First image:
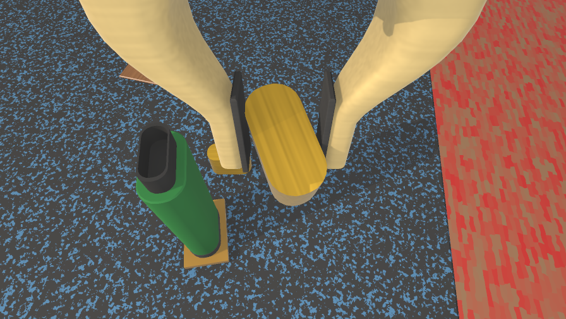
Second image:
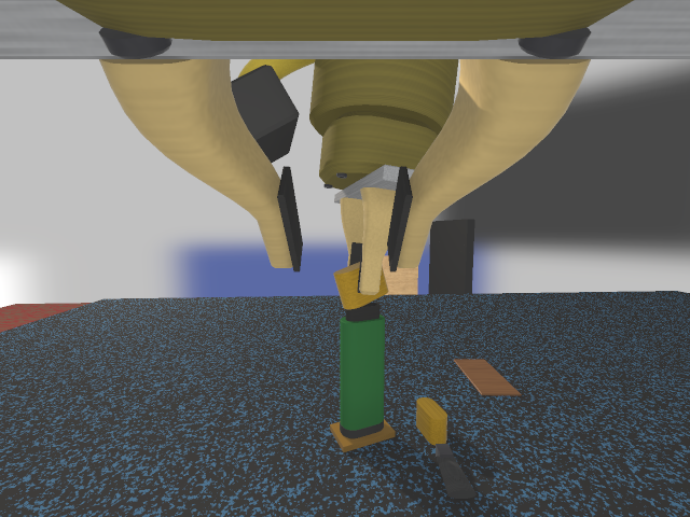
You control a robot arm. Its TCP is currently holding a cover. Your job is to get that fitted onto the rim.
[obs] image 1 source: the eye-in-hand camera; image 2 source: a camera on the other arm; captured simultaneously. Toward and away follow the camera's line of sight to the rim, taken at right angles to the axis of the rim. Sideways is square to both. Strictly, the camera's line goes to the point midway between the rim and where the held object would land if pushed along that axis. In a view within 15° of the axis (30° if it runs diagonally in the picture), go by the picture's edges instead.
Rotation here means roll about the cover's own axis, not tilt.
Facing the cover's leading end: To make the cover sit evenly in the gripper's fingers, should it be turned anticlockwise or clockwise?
anticlockwise
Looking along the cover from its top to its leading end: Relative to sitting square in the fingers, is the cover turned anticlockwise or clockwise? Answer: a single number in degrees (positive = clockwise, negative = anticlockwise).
-21
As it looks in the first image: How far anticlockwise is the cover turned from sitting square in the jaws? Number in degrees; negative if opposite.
21
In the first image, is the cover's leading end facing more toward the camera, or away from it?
away
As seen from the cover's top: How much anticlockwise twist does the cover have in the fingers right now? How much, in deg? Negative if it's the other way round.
21
